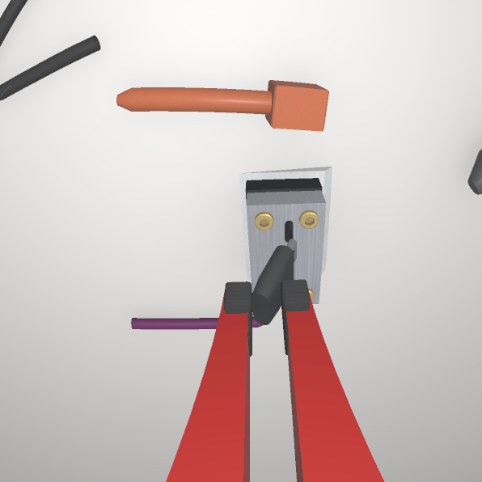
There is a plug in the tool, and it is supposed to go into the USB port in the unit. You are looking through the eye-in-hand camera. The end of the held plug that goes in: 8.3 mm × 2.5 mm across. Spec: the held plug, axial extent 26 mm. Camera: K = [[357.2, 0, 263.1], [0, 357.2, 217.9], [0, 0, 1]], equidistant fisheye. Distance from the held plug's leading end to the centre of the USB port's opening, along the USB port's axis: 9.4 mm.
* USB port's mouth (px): (289, 231)
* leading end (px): (293, 248)
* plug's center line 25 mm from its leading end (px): (262, 307)
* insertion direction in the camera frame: [-0.02, -0.49, 0.87]
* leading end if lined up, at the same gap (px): (291, 247)
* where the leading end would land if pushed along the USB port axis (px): (290, 232)
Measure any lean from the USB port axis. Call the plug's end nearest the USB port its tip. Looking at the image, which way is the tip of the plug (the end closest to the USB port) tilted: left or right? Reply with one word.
right
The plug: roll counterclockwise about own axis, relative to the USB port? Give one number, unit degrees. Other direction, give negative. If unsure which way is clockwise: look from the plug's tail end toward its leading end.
0.0
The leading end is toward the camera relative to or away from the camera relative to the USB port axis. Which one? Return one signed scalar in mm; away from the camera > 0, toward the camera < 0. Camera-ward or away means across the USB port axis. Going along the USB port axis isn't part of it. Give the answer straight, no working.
1
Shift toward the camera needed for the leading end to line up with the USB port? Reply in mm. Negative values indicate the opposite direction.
1
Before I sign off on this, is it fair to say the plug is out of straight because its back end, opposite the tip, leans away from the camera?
Yes
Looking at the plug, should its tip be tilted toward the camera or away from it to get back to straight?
away
